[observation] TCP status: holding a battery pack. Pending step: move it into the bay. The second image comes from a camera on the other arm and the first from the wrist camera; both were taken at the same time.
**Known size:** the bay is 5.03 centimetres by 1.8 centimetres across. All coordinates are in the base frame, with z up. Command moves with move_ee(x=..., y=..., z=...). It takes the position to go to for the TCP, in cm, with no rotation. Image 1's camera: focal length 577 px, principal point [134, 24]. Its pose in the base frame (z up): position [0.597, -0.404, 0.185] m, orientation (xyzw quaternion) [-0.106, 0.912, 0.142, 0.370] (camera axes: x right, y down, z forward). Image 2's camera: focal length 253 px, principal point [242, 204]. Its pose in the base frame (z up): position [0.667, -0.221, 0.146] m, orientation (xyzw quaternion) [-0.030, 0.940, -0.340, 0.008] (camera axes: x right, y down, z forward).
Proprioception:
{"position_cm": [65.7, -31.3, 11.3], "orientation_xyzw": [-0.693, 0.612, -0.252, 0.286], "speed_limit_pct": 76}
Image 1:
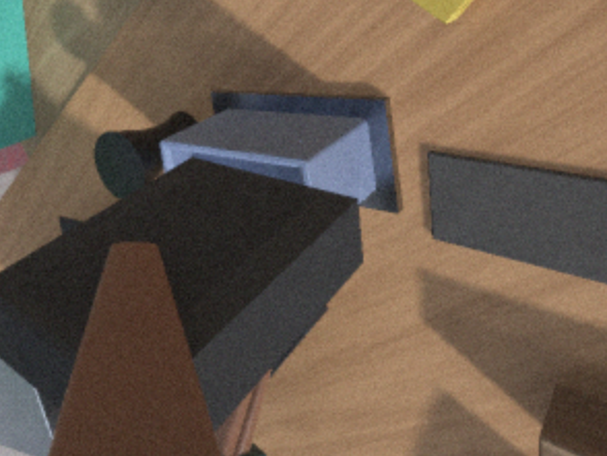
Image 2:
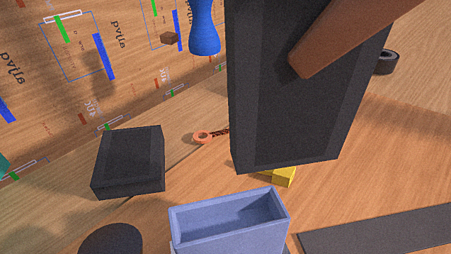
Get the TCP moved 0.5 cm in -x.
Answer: move_ee(x=65.2, y=-31.3, z=11.3)

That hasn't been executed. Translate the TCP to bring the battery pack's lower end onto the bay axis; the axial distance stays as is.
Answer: move_ee(x=68.2, y=-29.4, z=11.3)
